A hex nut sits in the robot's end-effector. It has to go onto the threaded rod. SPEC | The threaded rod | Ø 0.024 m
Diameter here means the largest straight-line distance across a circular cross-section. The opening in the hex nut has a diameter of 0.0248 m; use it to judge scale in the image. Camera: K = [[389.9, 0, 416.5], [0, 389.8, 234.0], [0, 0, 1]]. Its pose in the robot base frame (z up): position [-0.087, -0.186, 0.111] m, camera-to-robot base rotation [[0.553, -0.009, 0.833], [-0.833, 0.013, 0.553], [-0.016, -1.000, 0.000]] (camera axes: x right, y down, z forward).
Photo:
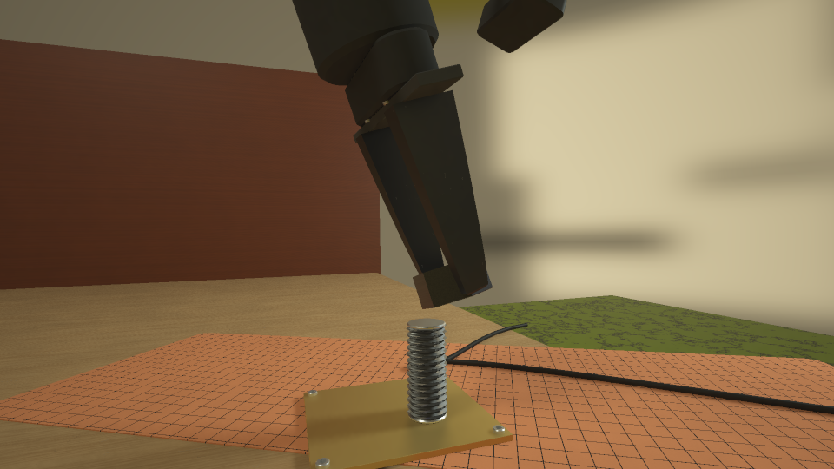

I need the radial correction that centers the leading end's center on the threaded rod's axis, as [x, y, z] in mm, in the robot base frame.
[-12.1, 14.5, 0.0]
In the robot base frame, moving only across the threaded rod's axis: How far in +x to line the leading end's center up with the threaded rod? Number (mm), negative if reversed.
-12
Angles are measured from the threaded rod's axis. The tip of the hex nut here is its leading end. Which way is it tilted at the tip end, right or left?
right
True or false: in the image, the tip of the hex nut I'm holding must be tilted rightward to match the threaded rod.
False
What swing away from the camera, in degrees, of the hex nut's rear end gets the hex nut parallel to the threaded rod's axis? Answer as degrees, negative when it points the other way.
-6.6
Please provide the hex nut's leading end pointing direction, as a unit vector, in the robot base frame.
[0.05, -0.31, -0.95]
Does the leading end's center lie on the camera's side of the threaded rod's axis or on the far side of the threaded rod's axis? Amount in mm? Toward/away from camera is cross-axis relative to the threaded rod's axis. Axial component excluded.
Unclear from this view: probably between 3 mm to the camera's side and 8 mm to the far side. I'd look again from closer, or from another side.
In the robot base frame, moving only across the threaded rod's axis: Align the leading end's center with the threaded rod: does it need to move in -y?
No
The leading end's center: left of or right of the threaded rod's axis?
Right
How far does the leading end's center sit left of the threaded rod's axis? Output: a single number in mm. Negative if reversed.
-19
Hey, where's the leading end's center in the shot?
(457, 298)
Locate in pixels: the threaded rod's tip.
(426, 322)
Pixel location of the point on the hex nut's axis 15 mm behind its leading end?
(449, 274)
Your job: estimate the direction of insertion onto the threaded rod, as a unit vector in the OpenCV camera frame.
[0.02, 1.00, 0.00]
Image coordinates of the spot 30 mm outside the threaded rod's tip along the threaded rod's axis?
(425, 271)
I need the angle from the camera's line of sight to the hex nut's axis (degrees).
86.6
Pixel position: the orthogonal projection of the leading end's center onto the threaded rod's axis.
(425, 299)
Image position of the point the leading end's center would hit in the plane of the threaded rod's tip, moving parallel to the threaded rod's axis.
(457, 321)
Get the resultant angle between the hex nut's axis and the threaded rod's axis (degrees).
18.3
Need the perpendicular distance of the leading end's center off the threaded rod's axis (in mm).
19
